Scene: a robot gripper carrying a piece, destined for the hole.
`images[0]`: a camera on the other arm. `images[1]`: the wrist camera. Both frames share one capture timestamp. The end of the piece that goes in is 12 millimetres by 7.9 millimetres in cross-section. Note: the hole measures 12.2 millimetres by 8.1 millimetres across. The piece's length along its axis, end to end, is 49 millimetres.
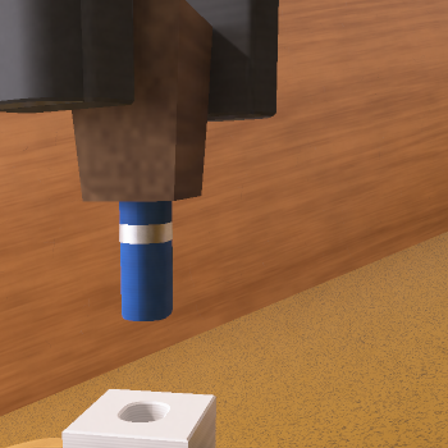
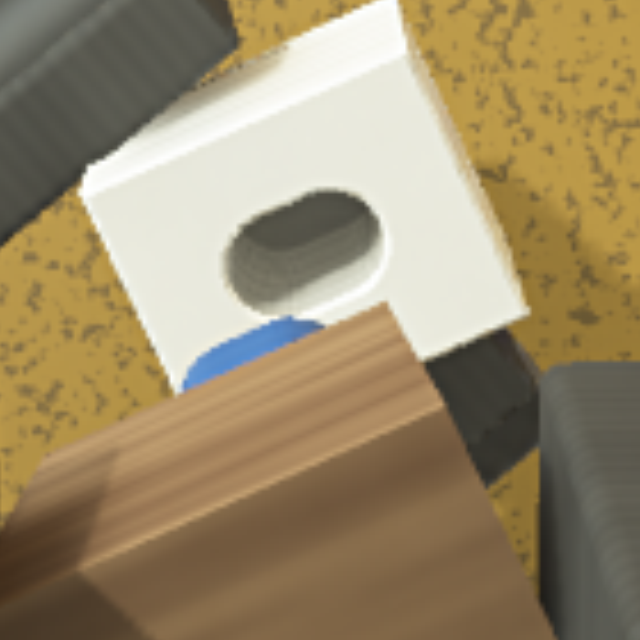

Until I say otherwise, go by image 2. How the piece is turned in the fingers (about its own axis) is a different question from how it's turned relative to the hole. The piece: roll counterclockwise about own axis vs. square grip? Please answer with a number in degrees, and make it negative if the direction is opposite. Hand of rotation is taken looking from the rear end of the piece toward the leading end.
25
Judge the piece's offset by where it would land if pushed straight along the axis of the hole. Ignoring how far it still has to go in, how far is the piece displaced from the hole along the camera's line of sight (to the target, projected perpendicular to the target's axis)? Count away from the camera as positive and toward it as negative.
+3.6 mm
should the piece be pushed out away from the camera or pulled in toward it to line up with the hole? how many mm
pulled in toward the camera, 3.6 mm
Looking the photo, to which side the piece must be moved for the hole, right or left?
Right
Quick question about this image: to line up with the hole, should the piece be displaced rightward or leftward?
It should be displaced rightward.
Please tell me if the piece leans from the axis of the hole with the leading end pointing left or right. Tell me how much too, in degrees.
0 deg
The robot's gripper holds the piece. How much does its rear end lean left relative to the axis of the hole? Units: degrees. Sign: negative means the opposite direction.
0
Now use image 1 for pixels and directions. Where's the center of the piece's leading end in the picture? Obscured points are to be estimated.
[147, 315]
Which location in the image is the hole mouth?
[144, 411]
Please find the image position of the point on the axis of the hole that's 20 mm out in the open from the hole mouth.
[142, 305]
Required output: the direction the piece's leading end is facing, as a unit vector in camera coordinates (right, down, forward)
[0.02, 0.97, 0.23]
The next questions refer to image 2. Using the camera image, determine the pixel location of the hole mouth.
[305, 255]
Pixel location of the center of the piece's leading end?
[266, 382]
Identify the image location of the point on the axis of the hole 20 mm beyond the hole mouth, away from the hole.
[308, 334]
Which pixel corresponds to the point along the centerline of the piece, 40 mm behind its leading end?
[267, 612]
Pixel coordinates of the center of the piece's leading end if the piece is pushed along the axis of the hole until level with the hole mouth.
[267, 303]
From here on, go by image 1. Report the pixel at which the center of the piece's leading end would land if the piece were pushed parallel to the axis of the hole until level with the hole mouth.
[149, 419]
